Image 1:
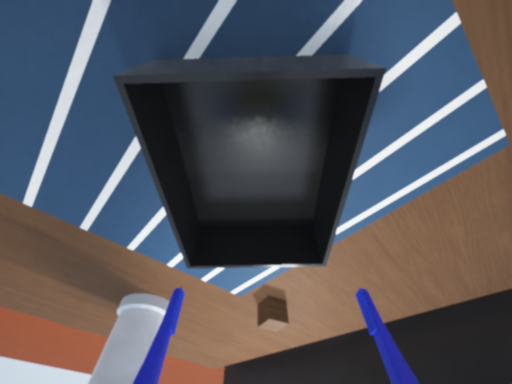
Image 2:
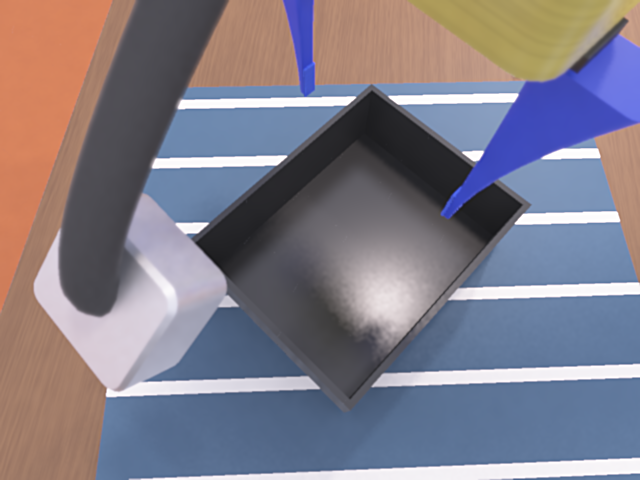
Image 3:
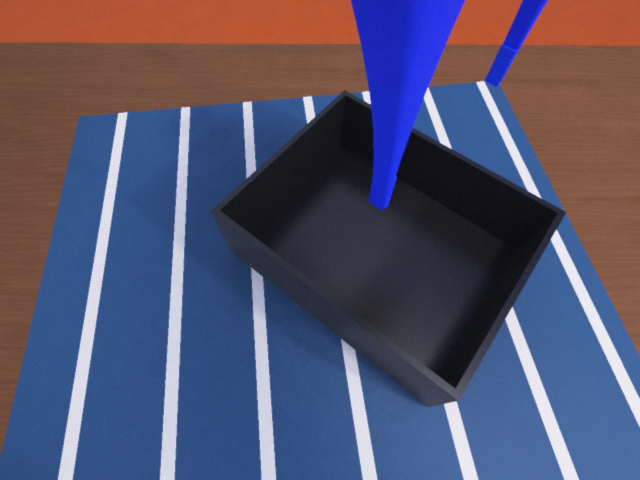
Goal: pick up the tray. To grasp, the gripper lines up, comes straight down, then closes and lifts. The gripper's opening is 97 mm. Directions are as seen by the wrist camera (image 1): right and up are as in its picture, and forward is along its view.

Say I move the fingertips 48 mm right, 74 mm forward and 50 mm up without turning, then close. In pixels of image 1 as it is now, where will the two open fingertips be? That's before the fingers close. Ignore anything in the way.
[264, 197] and [372, 198]

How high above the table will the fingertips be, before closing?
33 mm

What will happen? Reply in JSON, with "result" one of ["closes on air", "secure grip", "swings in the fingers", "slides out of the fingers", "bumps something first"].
{"result": "secure grip"}

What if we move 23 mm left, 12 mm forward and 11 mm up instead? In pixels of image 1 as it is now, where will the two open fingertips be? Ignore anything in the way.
[151, 263] and [309, 264]

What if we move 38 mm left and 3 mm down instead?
[115, 295] and [289, 296]

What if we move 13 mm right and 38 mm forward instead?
[218, 267] and [351, 267]

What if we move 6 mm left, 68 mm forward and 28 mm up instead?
[202, 223] and [314, 223]
